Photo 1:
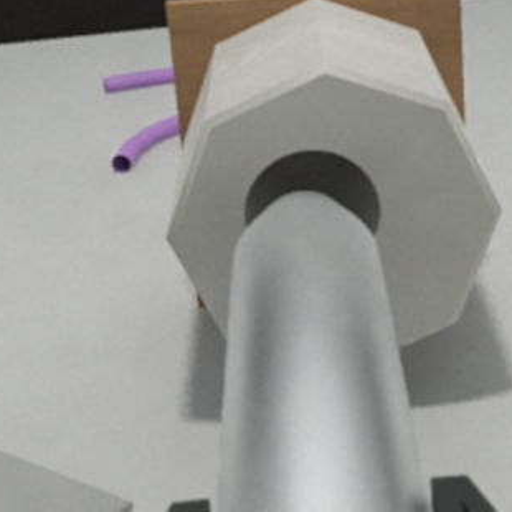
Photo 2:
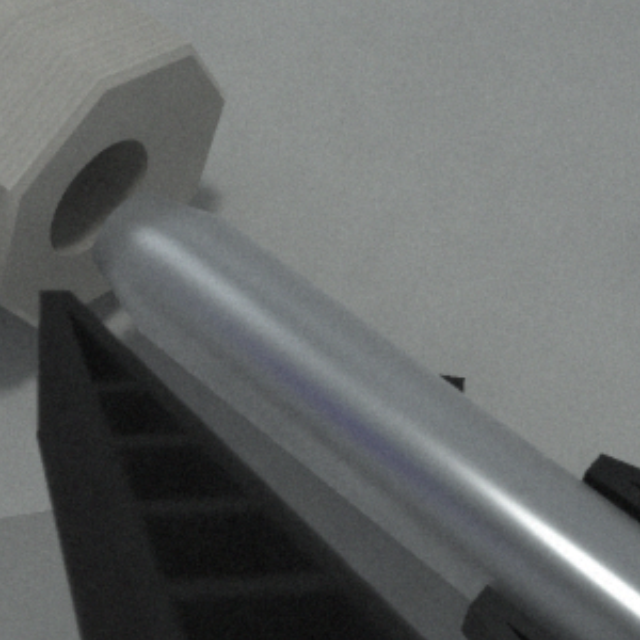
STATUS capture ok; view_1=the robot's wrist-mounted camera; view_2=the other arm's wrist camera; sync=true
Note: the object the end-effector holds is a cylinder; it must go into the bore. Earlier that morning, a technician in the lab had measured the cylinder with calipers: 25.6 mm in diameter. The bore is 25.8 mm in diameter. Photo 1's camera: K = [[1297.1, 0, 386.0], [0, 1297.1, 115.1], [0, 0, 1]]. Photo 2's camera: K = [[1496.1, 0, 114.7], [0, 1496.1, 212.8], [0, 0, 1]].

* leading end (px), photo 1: (304, 234)
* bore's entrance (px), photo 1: (312, 214)
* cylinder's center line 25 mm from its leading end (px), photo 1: (308, 294)
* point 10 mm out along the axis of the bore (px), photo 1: (314, 235)
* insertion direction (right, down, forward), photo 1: [-0.09, -0.31, 0.95]
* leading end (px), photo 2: (124, 229)
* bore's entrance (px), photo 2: (99, 198)
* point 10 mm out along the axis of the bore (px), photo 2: (138, 227)
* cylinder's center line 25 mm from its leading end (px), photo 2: (225, 307)
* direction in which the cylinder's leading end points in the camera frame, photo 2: [-0.71, -0.55, 0.44]
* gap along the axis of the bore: 8 mm
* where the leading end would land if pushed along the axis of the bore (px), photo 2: (93, 205)
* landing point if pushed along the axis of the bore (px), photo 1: (303, 217)

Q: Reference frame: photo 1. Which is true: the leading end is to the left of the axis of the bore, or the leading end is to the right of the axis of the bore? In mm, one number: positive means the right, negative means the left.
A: -2

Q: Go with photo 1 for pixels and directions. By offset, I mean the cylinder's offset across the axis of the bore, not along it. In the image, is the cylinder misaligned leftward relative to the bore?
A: Yes
